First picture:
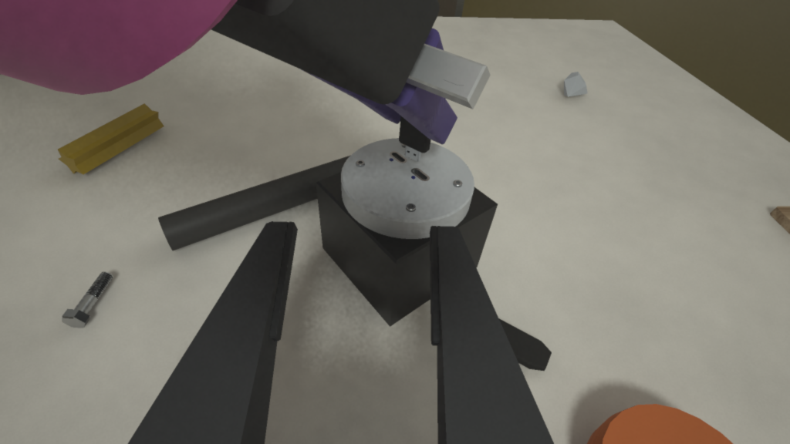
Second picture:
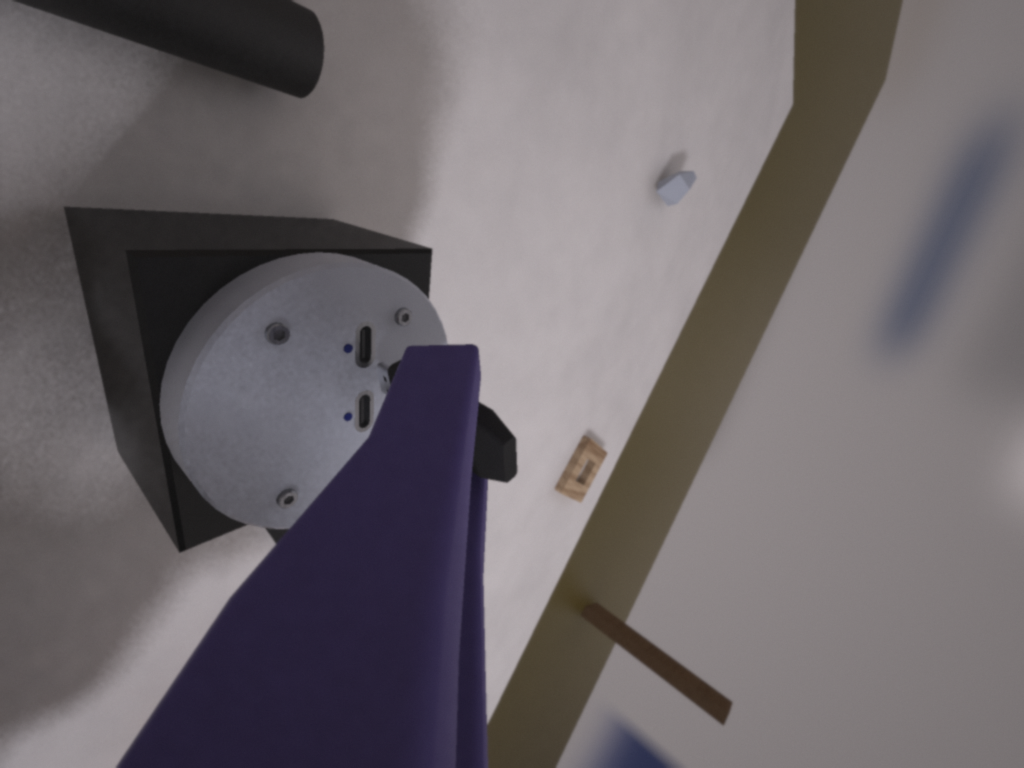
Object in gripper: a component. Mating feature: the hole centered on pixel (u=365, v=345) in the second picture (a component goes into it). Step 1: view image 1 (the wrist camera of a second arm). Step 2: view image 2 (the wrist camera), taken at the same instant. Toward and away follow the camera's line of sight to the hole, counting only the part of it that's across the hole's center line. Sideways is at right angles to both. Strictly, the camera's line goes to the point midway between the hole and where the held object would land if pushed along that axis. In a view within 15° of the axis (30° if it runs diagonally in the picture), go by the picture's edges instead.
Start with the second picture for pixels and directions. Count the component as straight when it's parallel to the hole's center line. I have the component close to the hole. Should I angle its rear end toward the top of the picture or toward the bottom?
Top
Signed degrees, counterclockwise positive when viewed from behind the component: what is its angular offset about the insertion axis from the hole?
+16
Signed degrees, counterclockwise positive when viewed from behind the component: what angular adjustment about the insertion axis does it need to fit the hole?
-16
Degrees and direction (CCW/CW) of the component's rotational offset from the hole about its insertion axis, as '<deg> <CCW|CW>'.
16 CCW
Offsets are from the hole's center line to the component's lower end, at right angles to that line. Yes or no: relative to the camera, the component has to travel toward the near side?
Yes
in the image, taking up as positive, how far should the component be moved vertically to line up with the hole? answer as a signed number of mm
+4.3 mm
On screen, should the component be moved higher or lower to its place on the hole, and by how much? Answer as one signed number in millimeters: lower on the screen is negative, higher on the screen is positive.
+4.3 mm
